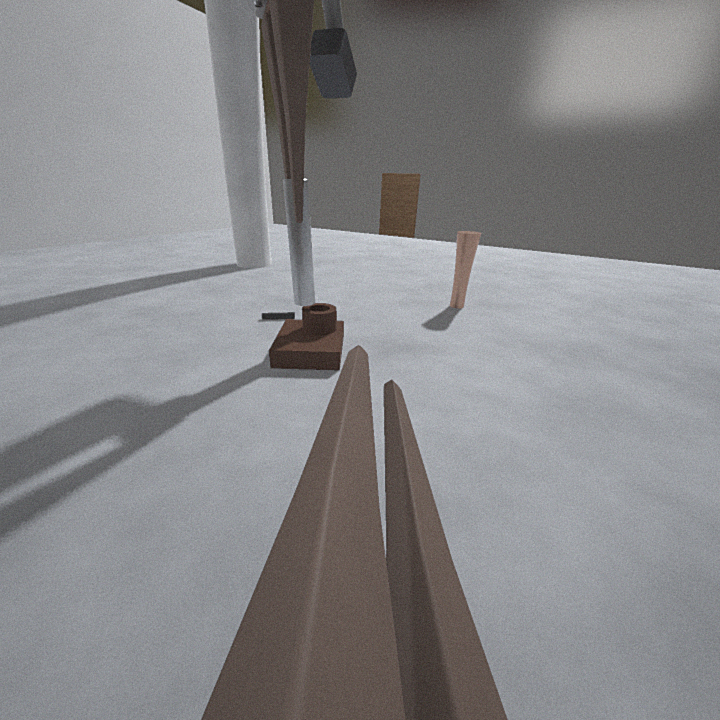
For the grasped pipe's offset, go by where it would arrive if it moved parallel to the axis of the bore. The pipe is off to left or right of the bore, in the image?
Left

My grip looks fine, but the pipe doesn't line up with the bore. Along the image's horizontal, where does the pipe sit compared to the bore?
To the left of it.

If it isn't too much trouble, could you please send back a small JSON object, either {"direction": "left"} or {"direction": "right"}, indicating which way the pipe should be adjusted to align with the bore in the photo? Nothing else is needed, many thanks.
{"direction": "right"}

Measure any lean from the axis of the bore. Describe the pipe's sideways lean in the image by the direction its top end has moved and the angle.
Left, 2°

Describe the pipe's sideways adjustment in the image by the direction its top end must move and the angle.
Right, 2°

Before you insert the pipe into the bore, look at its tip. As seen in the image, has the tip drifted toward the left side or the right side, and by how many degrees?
The right side, 2 degrees
